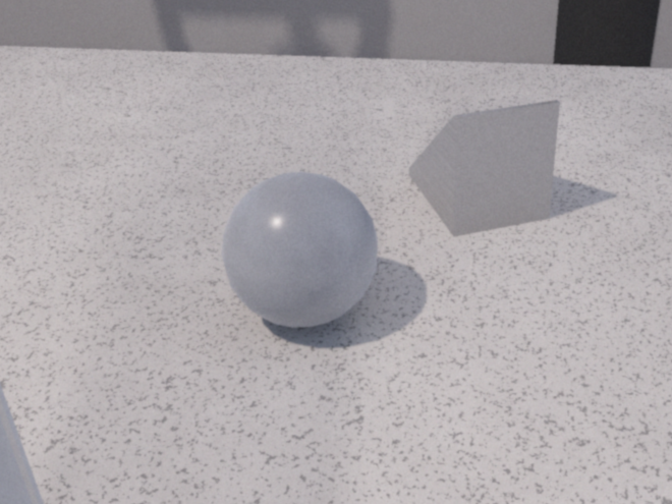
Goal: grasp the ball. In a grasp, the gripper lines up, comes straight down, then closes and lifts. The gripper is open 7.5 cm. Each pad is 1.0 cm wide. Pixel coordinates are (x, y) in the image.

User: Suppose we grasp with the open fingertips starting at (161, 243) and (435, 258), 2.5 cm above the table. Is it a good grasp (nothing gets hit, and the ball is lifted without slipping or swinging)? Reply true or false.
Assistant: true
